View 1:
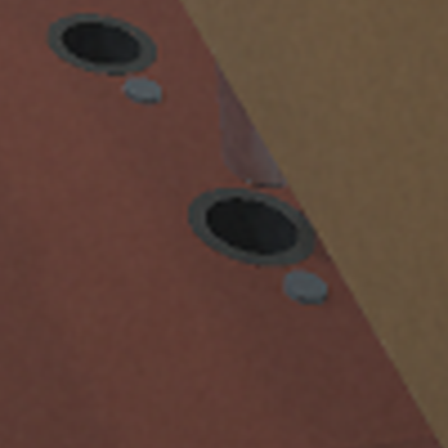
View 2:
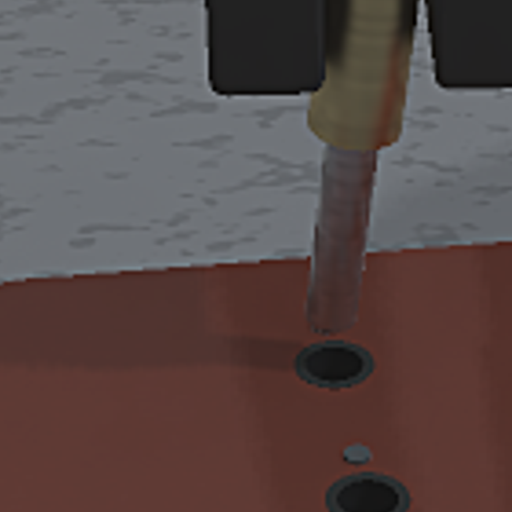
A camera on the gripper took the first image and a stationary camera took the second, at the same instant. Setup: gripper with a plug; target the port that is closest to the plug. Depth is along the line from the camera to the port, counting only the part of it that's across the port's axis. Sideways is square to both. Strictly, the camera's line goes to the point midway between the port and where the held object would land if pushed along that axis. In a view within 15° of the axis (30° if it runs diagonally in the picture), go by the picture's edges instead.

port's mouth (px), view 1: [251, 226]
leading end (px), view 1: [264, 171]
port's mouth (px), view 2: [334, 364]
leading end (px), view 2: [329, 323]
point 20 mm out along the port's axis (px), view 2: [334, 147]
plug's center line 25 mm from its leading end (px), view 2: [364, 43]
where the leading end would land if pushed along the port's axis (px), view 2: [329, 359]
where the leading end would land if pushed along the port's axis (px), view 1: [262, 234]
